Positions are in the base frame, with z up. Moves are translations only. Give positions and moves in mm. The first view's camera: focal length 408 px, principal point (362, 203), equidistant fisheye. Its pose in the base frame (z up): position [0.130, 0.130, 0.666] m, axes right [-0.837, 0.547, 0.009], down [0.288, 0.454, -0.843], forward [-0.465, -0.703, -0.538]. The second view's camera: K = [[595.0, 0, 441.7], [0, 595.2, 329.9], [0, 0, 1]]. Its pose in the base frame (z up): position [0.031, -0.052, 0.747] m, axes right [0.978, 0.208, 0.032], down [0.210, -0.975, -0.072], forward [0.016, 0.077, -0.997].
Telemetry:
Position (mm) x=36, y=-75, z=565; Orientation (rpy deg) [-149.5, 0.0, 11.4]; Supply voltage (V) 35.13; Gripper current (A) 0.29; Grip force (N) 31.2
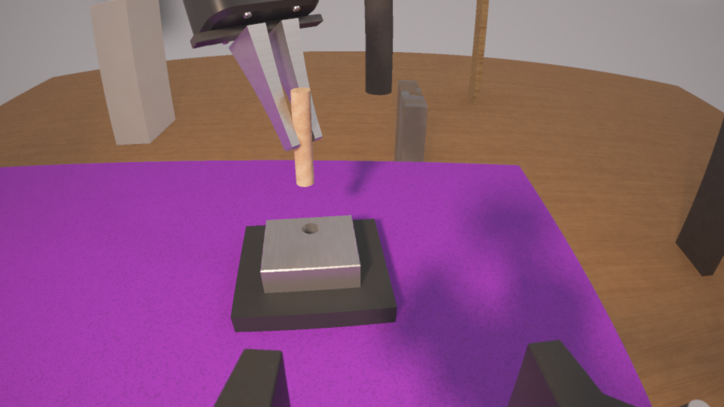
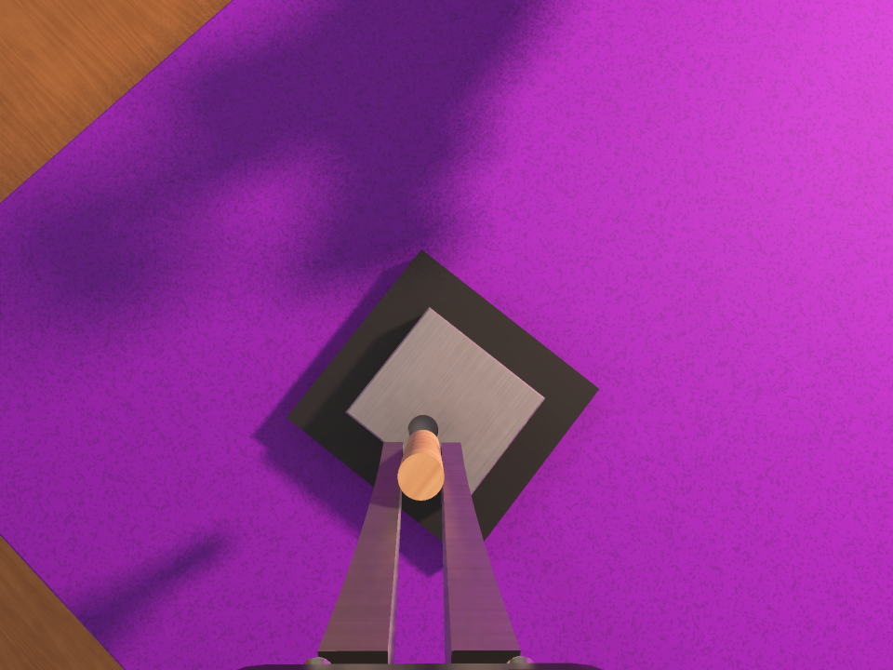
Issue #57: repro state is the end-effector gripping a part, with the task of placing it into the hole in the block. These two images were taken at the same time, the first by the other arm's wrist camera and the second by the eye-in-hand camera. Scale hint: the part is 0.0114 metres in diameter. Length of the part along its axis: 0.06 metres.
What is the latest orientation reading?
[-149.5, 0.0, 11.4]

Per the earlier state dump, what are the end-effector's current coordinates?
x=36, y=-75, z=565

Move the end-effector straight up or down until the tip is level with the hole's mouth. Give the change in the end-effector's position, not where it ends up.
x=0, y=0, z=-35

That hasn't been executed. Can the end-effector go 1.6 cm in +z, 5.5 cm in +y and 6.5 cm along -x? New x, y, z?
x=-29, y=-20, z=581
